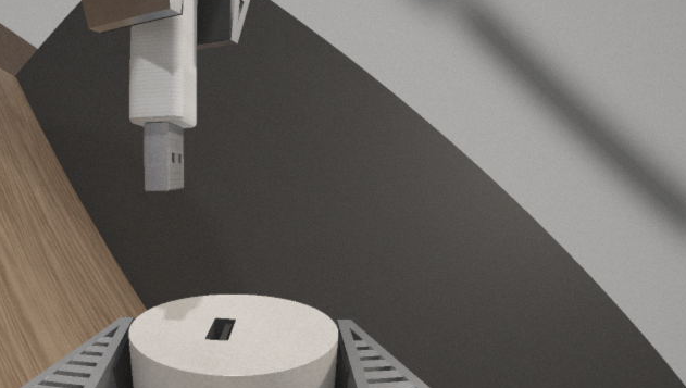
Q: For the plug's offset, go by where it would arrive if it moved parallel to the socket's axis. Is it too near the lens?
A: Yes
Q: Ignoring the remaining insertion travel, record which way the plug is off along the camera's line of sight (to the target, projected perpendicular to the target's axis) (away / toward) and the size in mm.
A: Toward, 6.6 mm
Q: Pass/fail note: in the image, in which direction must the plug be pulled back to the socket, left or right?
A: Right
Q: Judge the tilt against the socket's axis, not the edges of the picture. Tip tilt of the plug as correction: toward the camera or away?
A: As correction, the tip should be tilted 4° away from the camera.
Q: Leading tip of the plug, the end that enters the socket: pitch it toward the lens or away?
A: Away
